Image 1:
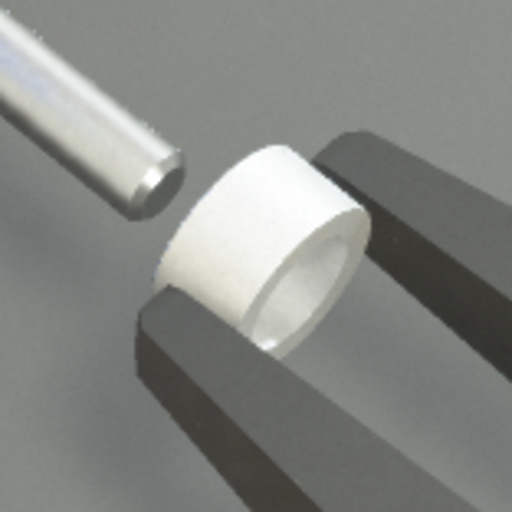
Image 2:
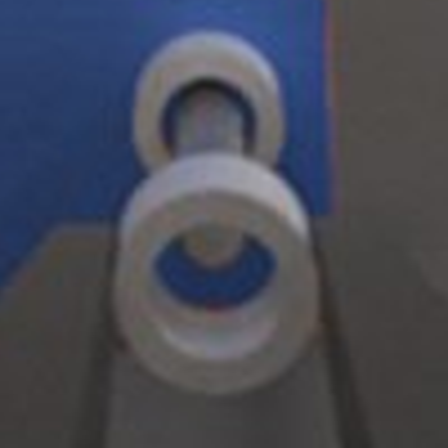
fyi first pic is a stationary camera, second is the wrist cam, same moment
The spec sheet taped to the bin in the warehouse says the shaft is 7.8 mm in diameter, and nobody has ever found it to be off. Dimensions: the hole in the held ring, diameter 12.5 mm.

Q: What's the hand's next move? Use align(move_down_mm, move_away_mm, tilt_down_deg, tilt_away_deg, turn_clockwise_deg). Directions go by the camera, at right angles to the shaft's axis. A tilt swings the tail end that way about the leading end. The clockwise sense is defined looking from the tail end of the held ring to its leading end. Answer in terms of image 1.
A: align(0.8, 1.2, 0, 0, 0)
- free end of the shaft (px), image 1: (163, 193)
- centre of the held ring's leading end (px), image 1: (220, 228)
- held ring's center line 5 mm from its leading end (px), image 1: (261, 262)
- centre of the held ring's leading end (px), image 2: (214, 249)
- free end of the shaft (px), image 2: (212, 237)
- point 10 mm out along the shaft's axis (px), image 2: (214, 277)
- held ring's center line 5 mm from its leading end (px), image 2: (215, 270)
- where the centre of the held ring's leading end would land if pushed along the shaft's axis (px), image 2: (213, 222)
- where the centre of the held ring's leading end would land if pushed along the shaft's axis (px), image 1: (165, 183)
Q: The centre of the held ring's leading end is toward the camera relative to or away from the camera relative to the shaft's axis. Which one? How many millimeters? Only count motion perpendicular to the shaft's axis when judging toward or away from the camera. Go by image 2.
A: toward, 1.4 mm
